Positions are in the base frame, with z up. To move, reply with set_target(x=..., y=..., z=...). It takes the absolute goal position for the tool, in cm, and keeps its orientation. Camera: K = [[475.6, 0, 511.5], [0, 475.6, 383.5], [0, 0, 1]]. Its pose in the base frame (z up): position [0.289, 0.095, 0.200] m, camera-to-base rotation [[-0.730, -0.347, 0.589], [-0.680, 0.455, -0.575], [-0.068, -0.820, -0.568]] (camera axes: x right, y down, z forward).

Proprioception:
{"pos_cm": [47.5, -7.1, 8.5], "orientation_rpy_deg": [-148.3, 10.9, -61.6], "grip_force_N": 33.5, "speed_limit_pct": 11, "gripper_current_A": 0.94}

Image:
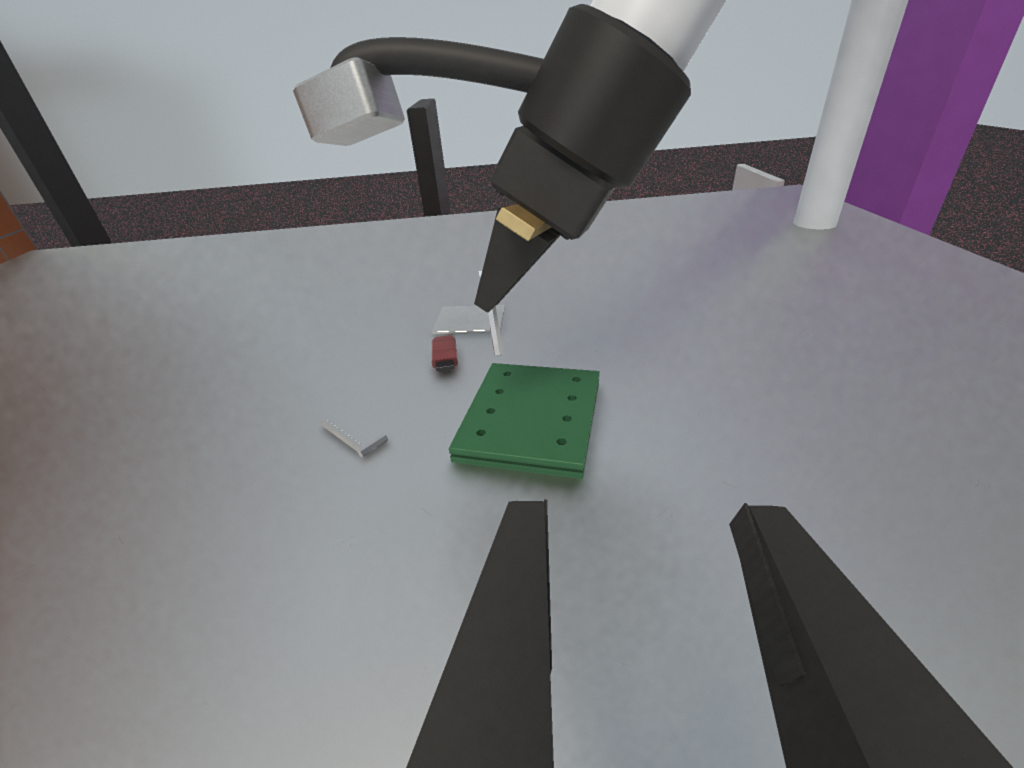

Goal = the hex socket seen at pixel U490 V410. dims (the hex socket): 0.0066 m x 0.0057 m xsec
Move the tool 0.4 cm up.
set_target(x=47.5, y=-7.1, z=8.9)
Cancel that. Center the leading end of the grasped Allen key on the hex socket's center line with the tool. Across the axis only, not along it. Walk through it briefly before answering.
Now at [47.5, -7.1, 8.5]
Move by [1.0, 0.3, 0.0]
x: 47.5 + 1.0 = 48.5
y: -7.1 + 0.3 = -6.8
z: 8.5 + 0.0 = 8.5
Final answer: set_target(x=48.5, y=-6.8, z=8.5)
